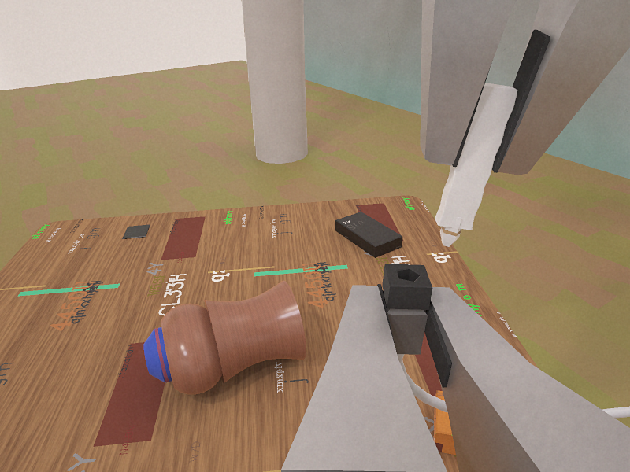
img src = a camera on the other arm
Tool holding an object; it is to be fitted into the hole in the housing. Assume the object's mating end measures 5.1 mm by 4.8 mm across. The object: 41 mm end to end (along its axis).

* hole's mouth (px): (408, 274)
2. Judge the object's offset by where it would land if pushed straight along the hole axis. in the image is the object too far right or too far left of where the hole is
too far right
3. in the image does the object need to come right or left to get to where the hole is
left
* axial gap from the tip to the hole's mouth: 4.9 mm
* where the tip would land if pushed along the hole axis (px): (443, 260)
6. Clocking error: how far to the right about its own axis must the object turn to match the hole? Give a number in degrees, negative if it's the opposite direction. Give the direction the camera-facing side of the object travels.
+1
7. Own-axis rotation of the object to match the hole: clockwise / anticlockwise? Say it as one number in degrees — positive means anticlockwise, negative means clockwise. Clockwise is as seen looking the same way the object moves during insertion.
+1
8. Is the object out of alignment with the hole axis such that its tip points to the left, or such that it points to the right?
left
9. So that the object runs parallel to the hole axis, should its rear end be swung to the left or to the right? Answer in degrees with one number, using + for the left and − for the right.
+6
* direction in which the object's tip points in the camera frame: [-0.14, 0.87, 0.48]
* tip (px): (446, 244)
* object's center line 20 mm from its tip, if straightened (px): (460, 173)
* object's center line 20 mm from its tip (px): (468, 174)
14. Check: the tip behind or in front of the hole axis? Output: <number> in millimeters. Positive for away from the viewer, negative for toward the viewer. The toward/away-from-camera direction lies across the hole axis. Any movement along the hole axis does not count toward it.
+10.2
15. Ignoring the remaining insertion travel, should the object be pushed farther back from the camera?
No.
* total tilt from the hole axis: 6 degrees
